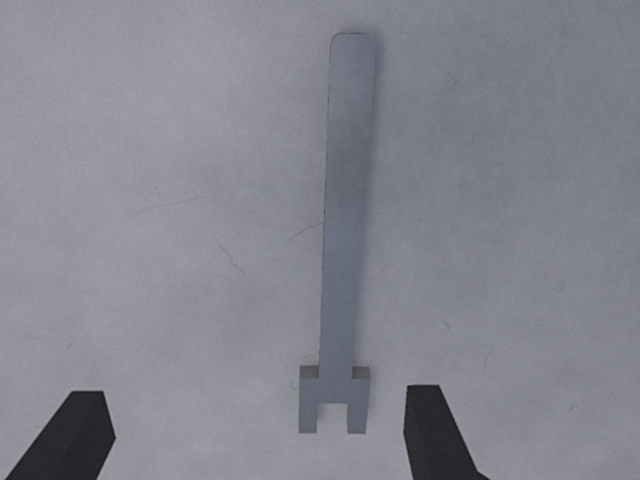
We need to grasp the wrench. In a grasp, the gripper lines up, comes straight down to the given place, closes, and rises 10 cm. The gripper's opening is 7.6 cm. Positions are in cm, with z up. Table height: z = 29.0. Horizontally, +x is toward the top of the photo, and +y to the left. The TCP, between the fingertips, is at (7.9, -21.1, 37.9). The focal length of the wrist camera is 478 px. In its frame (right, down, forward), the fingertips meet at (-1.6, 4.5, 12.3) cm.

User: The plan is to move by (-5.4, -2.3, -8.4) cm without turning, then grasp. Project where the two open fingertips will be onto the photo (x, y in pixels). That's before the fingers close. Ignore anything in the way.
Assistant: (252, 364) and (415, 362)

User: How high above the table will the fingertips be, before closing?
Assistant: 0.5 cm

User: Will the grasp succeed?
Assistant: Yes

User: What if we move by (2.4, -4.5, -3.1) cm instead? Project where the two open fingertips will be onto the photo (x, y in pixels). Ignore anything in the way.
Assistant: (287, 275) and (543, 270)

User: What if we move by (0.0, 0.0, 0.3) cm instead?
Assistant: (106, 423) and (406, 418)

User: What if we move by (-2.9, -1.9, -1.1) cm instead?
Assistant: (204, 458) and (453, 454)

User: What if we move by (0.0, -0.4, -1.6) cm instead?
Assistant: (145, 373) and (408, 368)

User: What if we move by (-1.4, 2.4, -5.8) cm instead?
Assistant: (113, 329) and (313, 326)

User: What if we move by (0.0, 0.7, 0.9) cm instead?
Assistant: (68, 445) and (383, 440)

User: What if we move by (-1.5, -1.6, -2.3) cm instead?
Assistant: (199, 396) and (440, 392)

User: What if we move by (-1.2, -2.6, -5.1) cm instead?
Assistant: (241, 333) and (449, 329)
